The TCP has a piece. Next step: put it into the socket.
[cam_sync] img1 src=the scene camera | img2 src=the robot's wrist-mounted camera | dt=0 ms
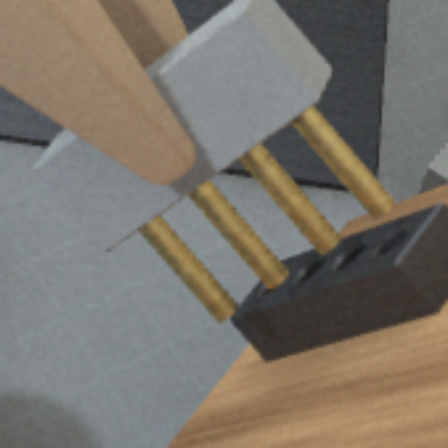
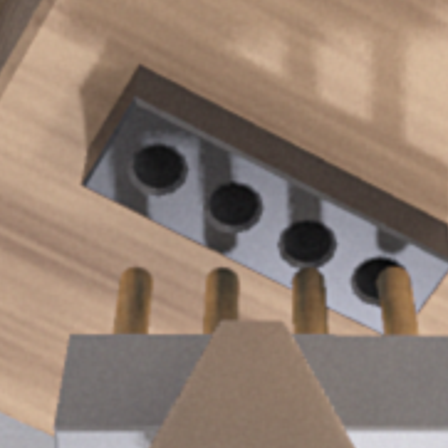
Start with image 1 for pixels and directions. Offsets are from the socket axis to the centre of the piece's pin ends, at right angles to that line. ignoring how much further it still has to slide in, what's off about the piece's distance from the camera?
it's too close

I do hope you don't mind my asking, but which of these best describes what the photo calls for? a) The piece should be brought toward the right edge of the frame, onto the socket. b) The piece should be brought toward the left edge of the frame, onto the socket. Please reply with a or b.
a

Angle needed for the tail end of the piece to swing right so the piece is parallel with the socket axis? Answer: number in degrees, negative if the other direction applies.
0

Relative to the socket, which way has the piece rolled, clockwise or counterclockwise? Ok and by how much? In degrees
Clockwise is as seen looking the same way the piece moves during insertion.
Counterclockwise, 30°
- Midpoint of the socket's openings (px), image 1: [329, 262]
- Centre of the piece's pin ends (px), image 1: [304, 262]
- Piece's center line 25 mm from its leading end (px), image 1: [164, 100]
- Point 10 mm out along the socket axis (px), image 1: [275, 198]
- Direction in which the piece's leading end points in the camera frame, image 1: [0.65, 0.76, 0.08]
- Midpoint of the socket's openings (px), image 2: [270, 226]
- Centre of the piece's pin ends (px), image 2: [265, 281]
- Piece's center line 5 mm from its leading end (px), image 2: [265, 310]
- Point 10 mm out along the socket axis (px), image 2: [271, 283]
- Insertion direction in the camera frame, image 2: [0.00, -0.45, 0.89]
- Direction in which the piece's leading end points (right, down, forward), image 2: [0.00, -0.45, 0.89]
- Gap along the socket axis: 3 mm
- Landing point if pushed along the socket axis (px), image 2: [265, 265]
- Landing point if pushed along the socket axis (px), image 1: [320, 281]
